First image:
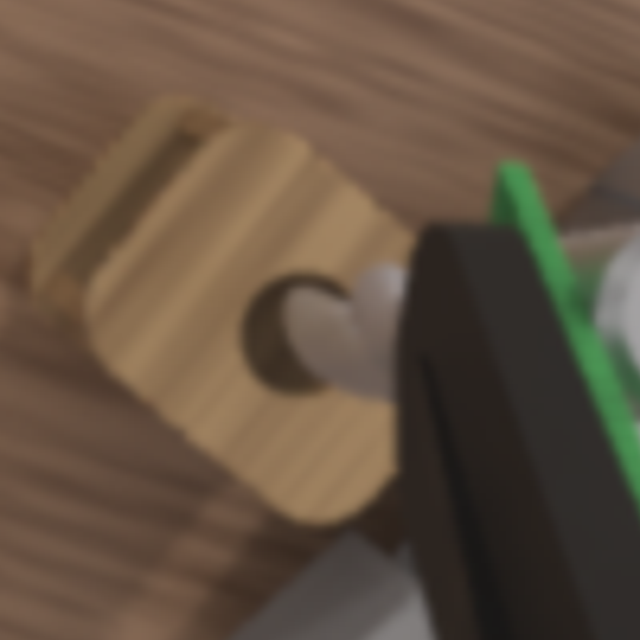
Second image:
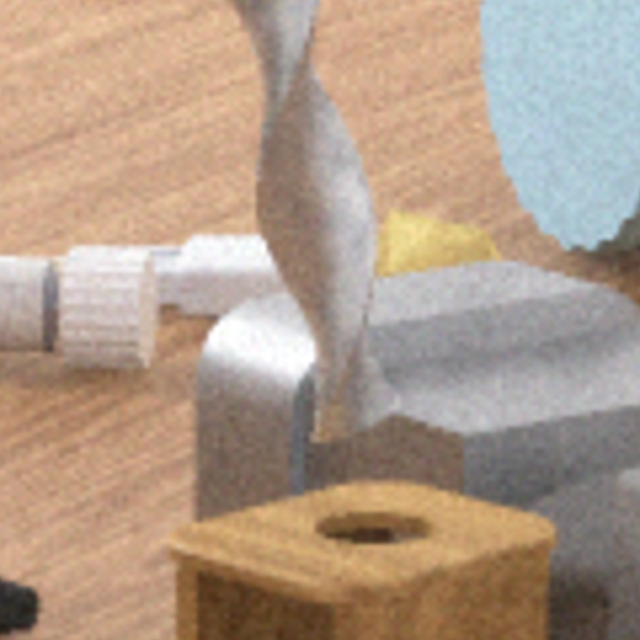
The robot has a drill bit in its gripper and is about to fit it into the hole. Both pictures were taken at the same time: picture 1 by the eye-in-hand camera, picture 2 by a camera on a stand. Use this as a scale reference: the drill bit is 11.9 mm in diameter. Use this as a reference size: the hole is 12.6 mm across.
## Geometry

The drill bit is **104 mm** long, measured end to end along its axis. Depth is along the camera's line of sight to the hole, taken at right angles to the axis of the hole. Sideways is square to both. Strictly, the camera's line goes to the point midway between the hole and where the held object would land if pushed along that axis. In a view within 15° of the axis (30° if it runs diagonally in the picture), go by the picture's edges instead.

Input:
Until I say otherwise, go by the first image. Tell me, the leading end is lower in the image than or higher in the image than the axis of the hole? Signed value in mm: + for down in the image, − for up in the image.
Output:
-2
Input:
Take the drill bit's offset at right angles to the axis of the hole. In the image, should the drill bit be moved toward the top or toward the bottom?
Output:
Bottom
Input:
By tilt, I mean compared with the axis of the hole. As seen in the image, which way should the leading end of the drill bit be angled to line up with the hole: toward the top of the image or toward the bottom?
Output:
top
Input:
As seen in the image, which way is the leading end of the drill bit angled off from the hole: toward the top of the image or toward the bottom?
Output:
bottom
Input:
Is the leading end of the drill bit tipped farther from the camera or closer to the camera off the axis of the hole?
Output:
farther
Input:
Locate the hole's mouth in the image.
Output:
[301, 334]
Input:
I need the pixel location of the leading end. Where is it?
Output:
[337, 334]
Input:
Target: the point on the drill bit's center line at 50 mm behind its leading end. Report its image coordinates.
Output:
[469, 329]
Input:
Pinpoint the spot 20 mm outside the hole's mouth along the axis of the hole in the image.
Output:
[368, 375]
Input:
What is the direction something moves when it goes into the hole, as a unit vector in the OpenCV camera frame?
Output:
[-0.09, -0.04, 0.99]
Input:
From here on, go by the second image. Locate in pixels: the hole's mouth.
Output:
[374, 527]
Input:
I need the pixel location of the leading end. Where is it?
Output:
[355, 422]
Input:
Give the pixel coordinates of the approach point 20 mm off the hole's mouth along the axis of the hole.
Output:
[377, 338]
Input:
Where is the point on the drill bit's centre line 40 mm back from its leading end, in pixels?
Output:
[282, 47]
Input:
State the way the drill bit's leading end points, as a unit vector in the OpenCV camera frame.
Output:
[0.20, 0.87, 0.45]
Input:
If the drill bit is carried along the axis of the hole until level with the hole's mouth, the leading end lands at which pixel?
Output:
[353, 527]
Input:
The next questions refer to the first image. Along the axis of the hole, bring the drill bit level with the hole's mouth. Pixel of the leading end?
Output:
[301, 313]
